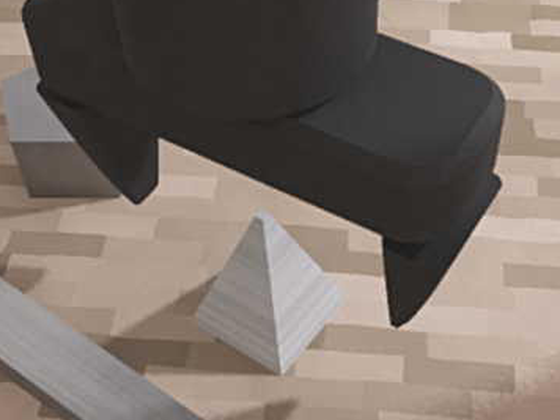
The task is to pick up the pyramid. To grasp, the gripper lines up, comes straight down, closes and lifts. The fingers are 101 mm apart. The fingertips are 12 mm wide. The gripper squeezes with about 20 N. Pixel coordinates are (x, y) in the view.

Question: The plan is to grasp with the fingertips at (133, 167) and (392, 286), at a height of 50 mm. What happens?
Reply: It's held firmly, and lifts cleanly.
